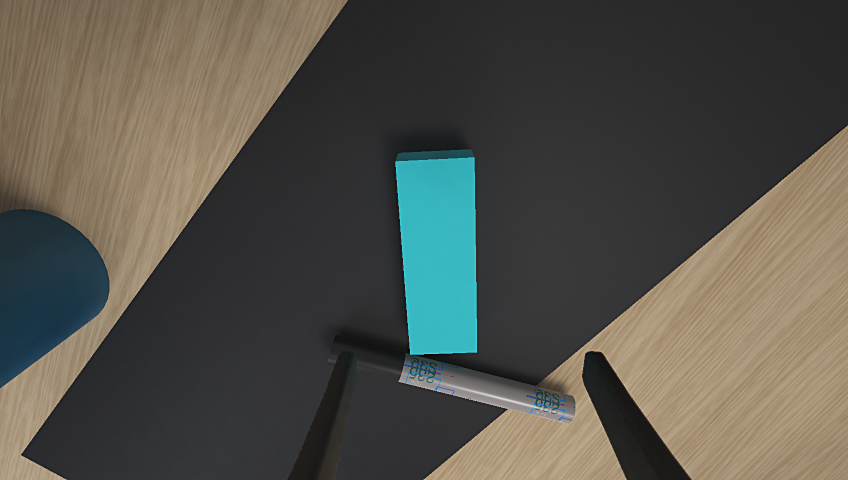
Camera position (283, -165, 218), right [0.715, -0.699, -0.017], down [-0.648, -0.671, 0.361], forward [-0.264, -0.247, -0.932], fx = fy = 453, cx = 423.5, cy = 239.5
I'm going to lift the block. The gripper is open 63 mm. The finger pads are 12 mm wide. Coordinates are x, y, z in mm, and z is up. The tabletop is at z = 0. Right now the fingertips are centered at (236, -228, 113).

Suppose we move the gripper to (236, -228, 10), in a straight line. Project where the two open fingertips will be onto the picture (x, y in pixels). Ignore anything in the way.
(389, 235) and (517, 234)

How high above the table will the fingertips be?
10 mm

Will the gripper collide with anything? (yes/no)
no

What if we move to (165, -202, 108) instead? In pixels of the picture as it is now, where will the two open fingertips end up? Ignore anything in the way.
(148, 435) and (346, 436)
